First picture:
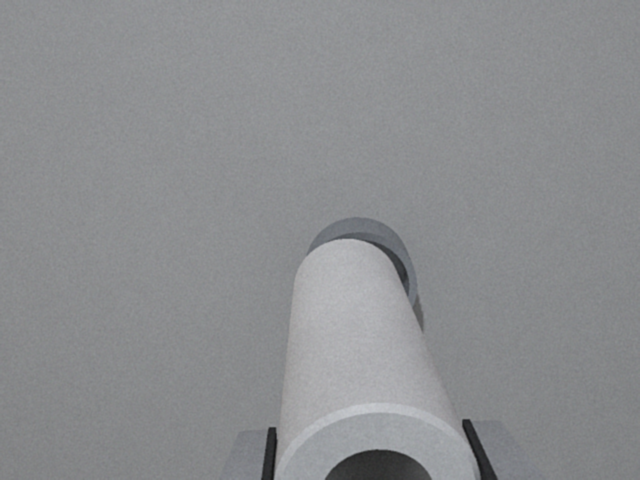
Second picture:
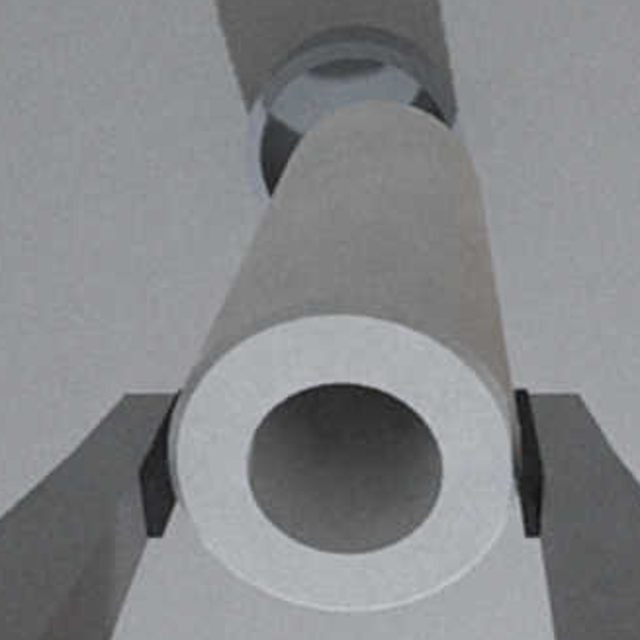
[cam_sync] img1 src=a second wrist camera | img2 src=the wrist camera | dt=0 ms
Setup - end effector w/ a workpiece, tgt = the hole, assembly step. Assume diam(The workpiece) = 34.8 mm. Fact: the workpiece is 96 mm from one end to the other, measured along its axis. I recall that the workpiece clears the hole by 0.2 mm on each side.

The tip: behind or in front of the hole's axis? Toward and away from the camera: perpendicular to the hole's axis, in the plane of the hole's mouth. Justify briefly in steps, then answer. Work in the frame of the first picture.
The first picture: tip at [346, 289], hole at [359, 287]
The second picture: tip at [381, 203], hole at [356, 158]
Let g be the gap along the axis, d the offset away from the first picture's camera, and s the offset to the right in the first picture
s ≈ -4.4 mm
In the first picture it looks 0.2 mm out along the axis: 0.36 g + 0.93 d + 0.03 s = 0.2
In the second picture it looks 7.0 mm out along the axis: 0.23 g - 0.96 d + 0.18 s = 7.0
Solving: g = 13.5 mm, d = -4.9 mm
Answer: In front

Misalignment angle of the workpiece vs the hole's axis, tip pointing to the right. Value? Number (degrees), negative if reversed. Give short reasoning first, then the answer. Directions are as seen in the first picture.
Tip at [346, 289]
50 mm back along its center line: [357, 364]
If it were straight, that would be at [350, 364]
The difference has a component of 6.9 px to the right
At about 4.12 px/mm, that's 6.9 / 4.12 = 1.7 mm
Its tail end leans asin(1.7 / 50) = 2° that way, so its tip points to the left
Answer: -2

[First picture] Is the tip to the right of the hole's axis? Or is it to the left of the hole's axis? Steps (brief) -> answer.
Tip at [346, 289], hole at [359, 287]
Gap along the axis ≈ 13.6 mm
Pushed straight in, it lands at [345, 275]
Its miss has a component of 12.5 px to the left
Scale that way ≈ 2.84 px/mm
Offset = 12.5 / 2.84 = 4.4 mm
Answer: Left

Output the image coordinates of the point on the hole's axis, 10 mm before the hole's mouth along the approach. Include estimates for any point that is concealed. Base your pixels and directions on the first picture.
[360, 298]

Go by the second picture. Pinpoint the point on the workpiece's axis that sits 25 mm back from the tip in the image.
[375, 248]

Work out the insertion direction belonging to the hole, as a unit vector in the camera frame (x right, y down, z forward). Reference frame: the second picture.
[-0.03, -0.47, 0.88]

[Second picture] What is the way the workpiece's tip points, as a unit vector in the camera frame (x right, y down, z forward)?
[0.00, -0.47, 0.88]

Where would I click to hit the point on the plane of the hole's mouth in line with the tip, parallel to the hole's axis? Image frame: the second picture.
[382, 183]

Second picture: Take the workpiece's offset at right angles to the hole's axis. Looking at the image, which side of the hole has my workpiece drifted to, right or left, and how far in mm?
Right, 4.7 mm

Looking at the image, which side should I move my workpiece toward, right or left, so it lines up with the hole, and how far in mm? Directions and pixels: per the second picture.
Left, 4.7 mm
